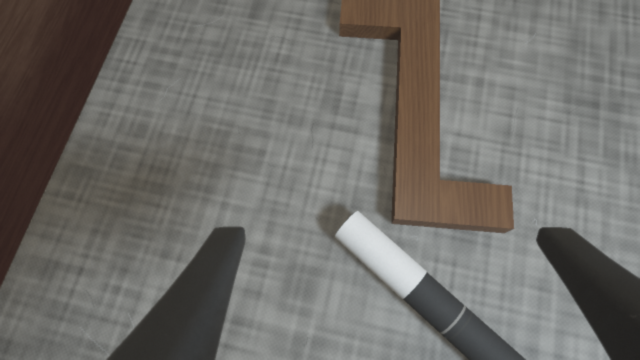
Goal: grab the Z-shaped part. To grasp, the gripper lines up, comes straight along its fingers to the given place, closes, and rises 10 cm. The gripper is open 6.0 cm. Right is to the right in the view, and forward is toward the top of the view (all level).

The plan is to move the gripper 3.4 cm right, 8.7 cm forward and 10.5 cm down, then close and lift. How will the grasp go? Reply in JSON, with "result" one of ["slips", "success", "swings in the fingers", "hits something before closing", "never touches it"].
{"result": "success"}

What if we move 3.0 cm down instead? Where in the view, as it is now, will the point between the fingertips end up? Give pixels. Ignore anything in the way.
[374, 255]

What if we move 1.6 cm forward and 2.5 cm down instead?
[374, 192]

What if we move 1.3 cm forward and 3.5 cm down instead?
[371, 213]
